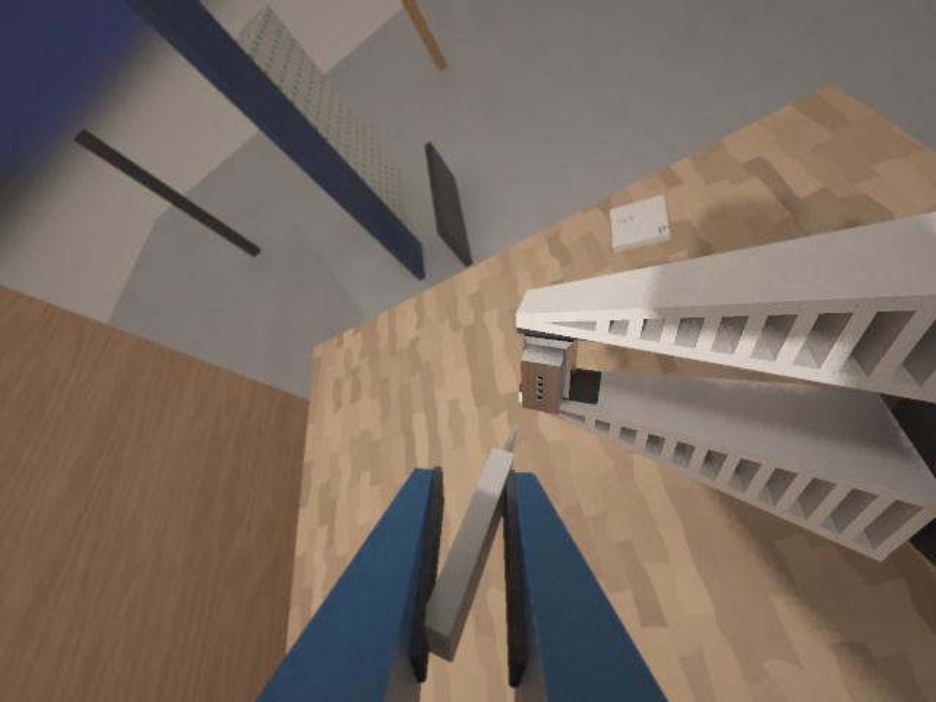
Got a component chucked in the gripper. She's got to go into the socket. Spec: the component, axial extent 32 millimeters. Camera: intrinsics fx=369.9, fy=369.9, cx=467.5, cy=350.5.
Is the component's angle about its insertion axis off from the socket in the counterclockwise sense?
No.
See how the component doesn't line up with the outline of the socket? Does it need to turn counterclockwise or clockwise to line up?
counterclockwise
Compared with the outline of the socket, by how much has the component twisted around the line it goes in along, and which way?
Clockwise, 6°.
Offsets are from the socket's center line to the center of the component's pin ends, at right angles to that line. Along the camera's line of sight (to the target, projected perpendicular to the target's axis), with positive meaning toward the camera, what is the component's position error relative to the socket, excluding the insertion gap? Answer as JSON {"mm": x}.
{"mm": 19.0}
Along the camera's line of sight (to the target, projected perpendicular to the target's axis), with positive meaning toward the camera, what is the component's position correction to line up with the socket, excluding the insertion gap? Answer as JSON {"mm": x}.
{"mm": -19.0}
